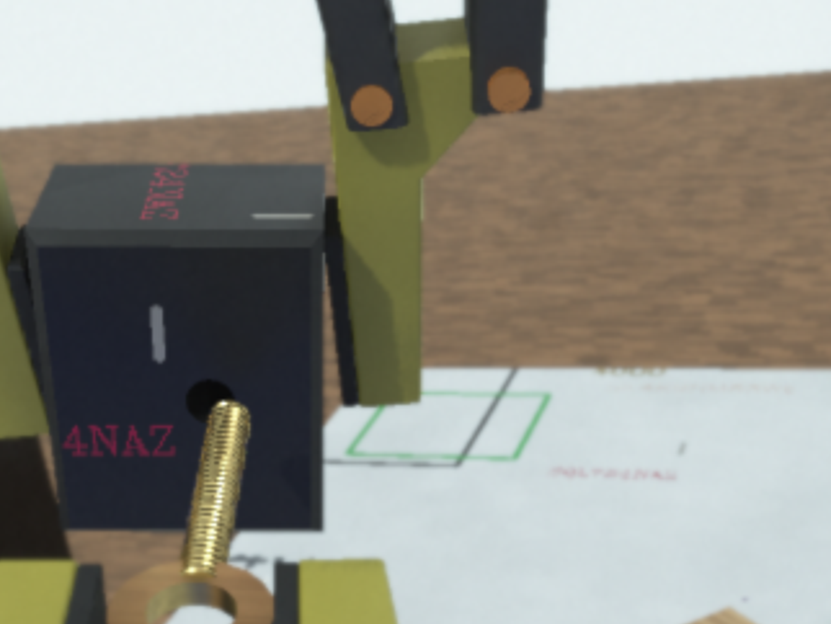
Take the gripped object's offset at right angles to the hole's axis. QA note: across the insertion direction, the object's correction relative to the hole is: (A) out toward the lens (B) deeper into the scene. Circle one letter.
B
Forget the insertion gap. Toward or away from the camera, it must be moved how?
Away from the camera
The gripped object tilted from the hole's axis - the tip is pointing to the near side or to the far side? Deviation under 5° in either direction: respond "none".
none
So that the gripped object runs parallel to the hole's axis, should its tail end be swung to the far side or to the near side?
Near side
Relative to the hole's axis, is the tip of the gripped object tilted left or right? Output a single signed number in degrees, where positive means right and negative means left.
2
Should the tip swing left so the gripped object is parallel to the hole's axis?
Yes
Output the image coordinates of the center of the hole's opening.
(210, 401)
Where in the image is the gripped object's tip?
(230, 417)
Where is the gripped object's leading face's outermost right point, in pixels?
(250, 421)
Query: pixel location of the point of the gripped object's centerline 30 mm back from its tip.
(201, 573)
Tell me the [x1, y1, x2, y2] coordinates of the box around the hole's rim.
[185, 379, 234, 423]
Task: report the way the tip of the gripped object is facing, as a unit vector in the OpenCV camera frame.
[0.05, -0.63, 0.78]
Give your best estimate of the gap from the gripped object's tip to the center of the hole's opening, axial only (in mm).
8.1 mm
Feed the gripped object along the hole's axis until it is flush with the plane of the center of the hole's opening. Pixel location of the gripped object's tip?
(234, 386)
